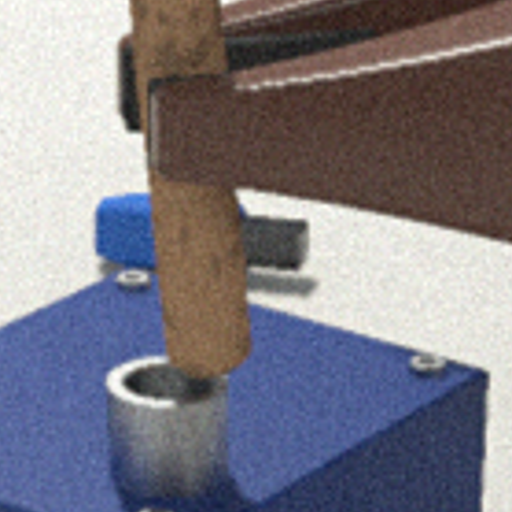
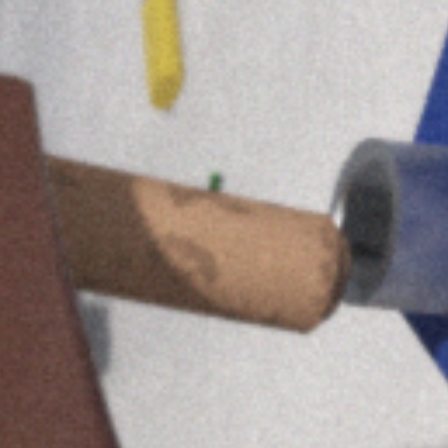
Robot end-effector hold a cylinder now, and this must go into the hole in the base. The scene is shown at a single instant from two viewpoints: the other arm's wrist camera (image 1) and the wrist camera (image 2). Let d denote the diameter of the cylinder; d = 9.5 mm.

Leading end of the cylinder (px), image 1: (210, 364)
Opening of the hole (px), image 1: (168, 381)
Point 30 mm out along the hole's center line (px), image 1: (168, 121)
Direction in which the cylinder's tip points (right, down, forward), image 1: [0.10, 0.86, 0.49]
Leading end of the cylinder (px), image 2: (334, 277)
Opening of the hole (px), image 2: (361, 221)
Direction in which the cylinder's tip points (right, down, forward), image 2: [0.96, 0.24, 0.14]
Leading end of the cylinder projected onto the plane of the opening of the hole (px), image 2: (359, 280)
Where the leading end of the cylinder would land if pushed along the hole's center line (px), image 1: (210, 381)
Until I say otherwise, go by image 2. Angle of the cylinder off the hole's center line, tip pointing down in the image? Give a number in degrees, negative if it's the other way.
5
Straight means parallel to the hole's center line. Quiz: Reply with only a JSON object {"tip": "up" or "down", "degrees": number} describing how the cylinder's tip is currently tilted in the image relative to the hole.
{"tip": "down", "degrees": 5}
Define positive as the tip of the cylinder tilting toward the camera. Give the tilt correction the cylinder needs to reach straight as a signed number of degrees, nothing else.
-5
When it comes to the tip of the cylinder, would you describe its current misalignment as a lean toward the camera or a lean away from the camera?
Toward
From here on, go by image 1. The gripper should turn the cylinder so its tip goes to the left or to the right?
So the tip goes to the left.
